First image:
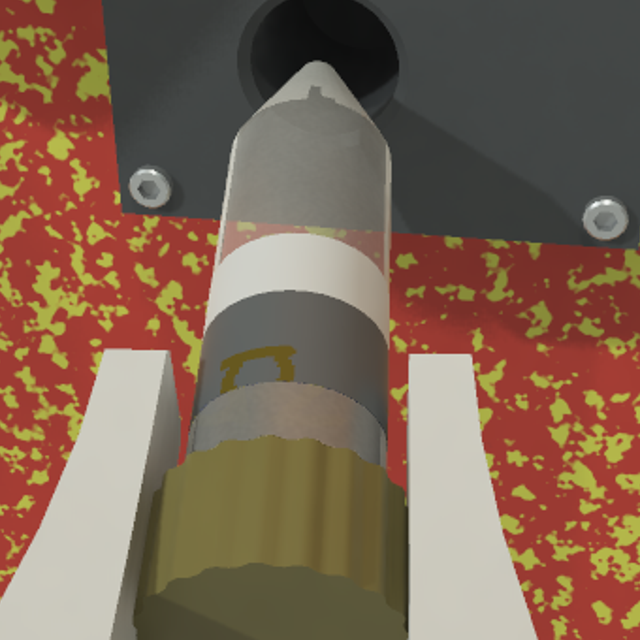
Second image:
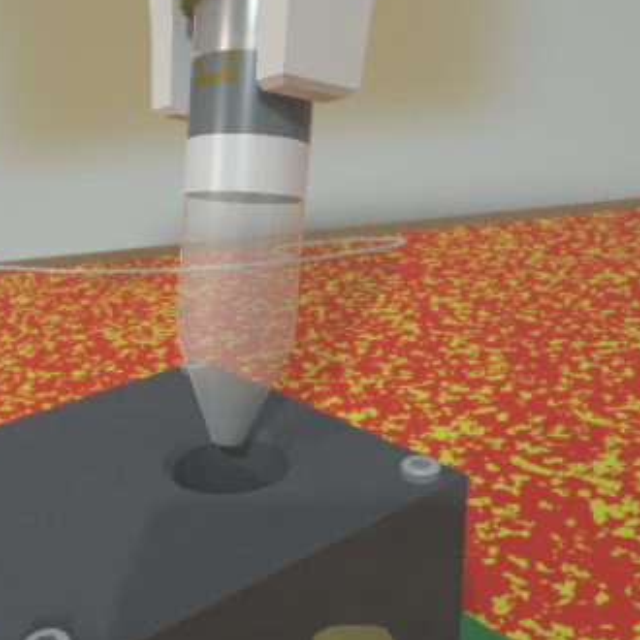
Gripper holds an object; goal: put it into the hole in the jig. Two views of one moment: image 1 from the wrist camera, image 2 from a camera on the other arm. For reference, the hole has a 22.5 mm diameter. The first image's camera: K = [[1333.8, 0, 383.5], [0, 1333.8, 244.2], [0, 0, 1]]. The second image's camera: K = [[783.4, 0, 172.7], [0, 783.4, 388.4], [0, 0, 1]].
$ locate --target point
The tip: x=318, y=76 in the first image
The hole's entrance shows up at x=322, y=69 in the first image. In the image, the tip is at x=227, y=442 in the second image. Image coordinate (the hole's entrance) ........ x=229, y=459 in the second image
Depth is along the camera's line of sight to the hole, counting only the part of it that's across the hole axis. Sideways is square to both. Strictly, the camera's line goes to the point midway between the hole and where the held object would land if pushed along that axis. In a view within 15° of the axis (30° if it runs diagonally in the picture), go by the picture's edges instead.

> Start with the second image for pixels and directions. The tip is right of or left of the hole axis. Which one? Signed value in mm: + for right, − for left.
-0.2
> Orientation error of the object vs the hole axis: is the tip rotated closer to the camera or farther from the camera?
Closer
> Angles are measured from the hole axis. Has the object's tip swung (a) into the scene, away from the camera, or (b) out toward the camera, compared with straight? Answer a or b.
b
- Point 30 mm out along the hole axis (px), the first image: x=280, y=152
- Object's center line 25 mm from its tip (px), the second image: x=236, y=308
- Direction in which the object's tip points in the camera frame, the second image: [-0.06, 0.99, 0.15]
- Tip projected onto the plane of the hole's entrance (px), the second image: x=228, y=459
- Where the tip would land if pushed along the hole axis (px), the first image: x=322, y=67
